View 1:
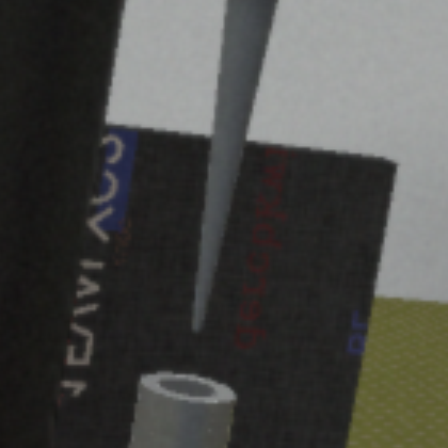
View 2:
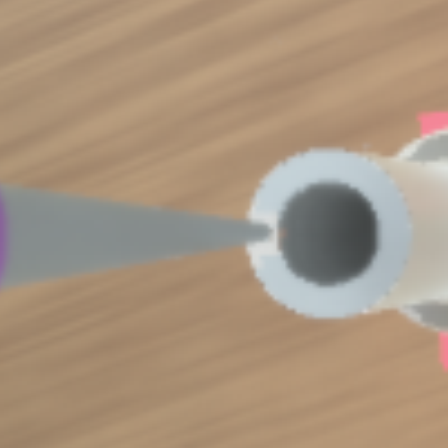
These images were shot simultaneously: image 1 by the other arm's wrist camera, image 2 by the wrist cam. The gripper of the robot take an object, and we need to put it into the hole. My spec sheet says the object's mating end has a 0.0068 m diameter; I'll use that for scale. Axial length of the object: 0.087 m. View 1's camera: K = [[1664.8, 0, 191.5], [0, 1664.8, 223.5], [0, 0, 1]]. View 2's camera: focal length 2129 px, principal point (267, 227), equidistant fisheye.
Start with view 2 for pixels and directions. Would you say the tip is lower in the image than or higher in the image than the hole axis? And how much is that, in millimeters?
higher, 0.2 mm

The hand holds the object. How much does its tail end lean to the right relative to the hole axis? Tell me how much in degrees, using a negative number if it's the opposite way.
-7

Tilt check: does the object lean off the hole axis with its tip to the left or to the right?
right
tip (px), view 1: (196, 329)
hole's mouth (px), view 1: (188, 387)
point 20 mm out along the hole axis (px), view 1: (211, 243)
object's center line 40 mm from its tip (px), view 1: (246, 32)
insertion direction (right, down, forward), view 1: [-0.16, 0.97, 0.16]
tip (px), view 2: (263, 232)
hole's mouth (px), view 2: (328, 233)
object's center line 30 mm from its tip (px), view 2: (76, 235)
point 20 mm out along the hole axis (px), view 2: (259, 235)
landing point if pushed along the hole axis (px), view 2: (293, 231)
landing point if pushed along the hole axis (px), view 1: (186, 392)
